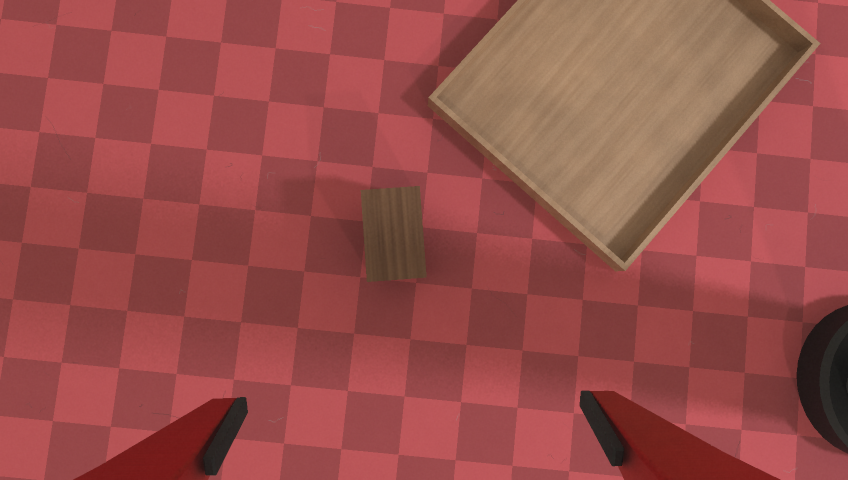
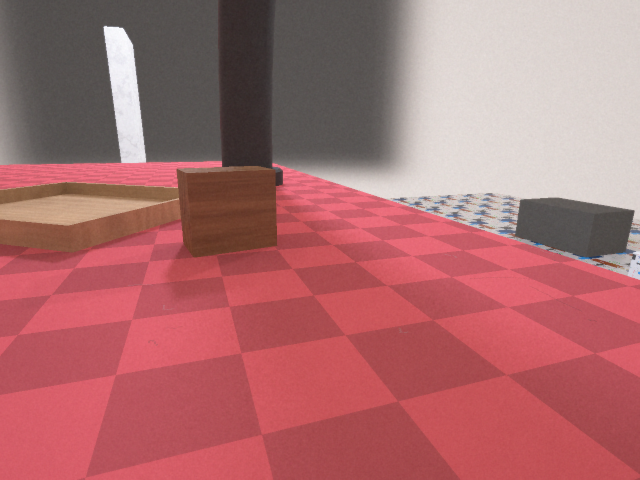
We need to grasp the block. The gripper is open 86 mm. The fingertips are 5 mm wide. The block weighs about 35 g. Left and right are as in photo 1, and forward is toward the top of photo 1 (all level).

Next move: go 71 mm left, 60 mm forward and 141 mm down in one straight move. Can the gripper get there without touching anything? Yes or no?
No
